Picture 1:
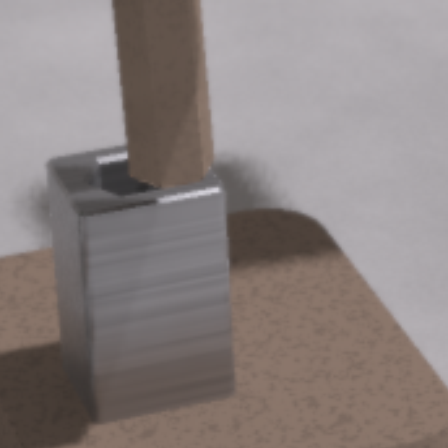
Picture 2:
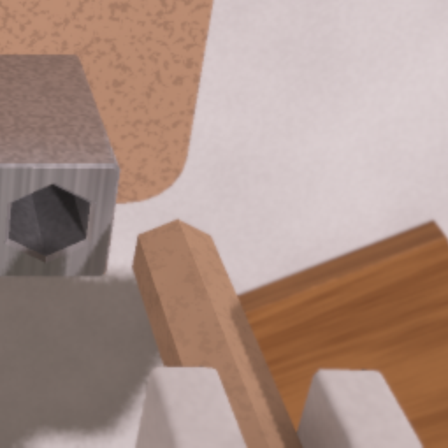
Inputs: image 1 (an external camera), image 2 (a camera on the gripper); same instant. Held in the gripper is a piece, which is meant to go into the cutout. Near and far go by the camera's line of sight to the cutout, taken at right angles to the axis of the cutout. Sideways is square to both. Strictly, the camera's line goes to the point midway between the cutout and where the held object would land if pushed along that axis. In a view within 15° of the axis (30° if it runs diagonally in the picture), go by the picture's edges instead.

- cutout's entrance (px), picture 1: (134, 172)
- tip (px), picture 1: (172, 171)
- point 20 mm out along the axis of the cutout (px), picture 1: (122, 5)
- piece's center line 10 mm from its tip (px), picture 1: (164, 86)
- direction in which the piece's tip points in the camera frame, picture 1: [0.06, 0.91, 0.42]
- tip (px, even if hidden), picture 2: (169, 247)
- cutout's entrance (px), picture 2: (49, 223)
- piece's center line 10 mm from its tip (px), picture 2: (194, 312)
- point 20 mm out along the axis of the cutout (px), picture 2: (80, 349)
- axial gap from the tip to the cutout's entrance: 5.5 mm
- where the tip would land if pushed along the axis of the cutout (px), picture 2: (157, 216)
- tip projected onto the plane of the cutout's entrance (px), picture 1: (175, 218)
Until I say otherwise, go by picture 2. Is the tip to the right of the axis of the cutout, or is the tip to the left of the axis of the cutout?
right
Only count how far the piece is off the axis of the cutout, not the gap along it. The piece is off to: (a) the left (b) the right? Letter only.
b
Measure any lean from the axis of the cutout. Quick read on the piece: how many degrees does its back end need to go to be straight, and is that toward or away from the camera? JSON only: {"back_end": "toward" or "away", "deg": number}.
{"back_end": "toward", "deg": 2}
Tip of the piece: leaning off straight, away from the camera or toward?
Toward
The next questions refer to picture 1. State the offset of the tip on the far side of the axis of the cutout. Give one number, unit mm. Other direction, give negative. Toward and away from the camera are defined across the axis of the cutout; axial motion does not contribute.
-11.8
